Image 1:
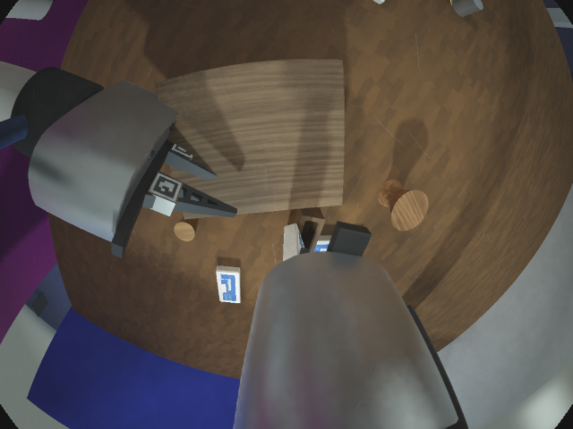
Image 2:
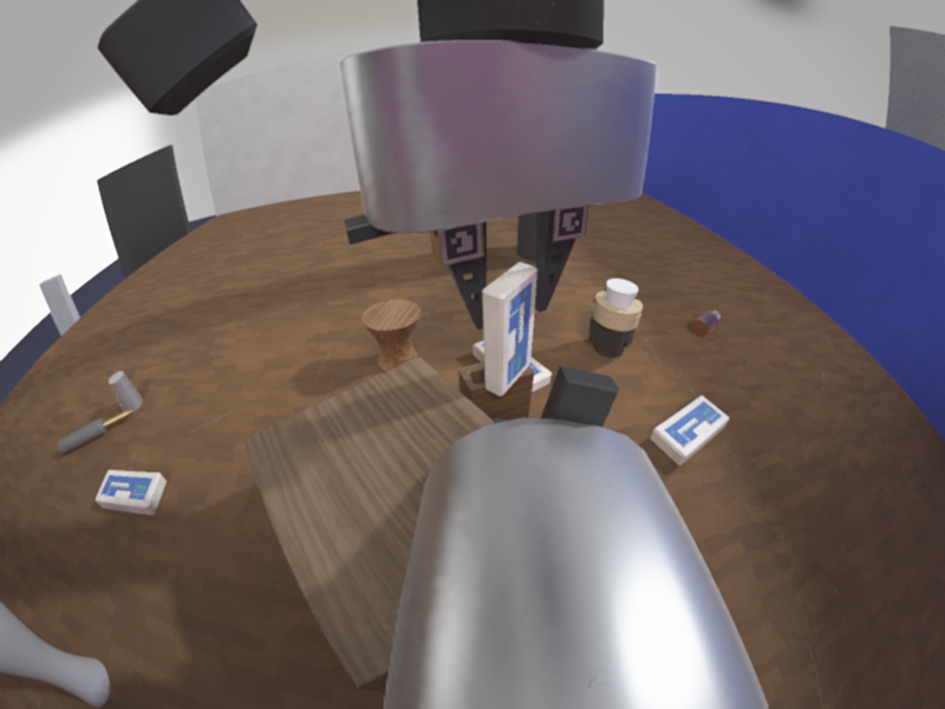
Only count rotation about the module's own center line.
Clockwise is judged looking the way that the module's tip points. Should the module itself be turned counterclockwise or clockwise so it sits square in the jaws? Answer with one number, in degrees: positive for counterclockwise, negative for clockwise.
-30.5
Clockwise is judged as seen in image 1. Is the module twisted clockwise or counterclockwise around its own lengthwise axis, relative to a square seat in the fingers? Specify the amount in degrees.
counterclockwise, 30.5°
